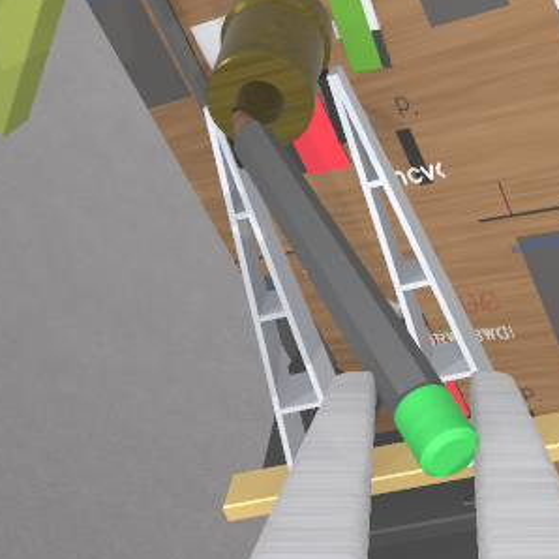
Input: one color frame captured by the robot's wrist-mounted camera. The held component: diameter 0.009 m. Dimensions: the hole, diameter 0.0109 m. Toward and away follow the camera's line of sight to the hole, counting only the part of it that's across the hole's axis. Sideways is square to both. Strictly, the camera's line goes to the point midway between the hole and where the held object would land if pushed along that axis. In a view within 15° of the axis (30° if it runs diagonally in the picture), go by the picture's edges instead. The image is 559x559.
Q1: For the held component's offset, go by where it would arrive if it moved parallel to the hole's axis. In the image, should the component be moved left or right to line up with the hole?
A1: Right

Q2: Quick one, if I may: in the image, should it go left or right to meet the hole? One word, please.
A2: right

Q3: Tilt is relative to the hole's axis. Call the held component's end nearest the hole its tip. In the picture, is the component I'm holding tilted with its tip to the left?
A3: Yes

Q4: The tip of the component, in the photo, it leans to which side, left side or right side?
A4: left

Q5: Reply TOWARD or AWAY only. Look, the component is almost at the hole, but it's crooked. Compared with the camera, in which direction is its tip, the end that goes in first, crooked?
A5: AWAY

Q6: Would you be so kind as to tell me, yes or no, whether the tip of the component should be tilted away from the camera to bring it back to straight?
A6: No

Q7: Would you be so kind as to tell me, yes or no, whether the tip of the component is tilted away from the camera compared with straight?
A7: Yes

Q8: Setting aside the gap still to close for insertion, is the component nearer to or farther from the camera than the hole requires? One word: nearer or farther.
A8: farther

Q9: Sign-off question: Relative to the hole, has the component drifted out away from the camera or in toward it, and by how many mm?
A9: Out away from the camera, 2 mm

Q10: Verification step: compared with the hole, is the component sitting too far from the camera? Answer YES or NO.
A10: YES
